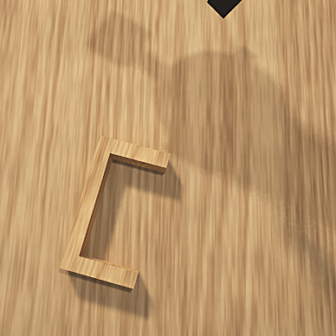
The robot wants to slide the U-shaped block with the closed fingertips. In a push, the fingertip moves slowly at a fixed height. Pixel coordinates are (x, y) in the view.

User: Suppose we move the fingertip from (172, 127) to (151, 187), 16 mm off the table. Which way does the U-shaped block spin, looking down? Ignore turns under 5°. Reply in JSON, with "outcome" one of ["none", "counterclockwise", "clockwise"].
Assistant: {"outcome": "clockwise"}
